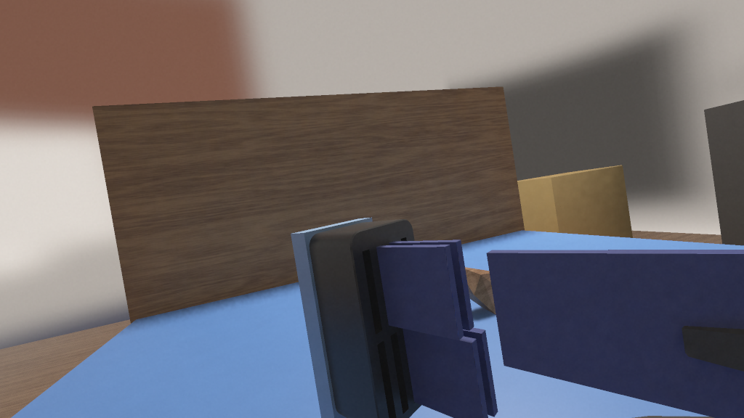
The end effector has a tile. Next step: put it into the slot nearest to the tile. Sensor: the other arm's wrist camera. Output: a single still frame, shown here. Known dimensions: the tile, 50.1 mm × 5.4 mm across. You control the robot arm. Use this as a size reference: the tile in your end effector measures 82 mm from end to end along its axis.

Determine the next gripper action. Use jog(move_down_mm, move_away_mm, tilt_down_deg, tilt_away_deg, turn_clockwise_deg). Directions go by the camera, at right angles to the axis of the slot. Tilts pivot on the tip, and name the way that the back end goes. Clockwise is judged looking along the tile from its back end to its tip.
jog(-0.1, 0.0, 0, 0, 0)
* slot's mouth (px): (372, 291)
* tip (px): (497, 307)
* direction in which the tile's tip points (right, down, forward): [-0.73, 0.10, 0.68]
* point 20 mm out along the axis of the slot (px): (397, 294)
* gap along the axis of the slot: 77.7 mm
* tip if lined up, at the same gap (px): (497, 307)
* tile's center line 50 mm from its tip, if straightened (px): (643, 325)
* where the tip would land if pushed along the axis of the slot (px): (372, 291)
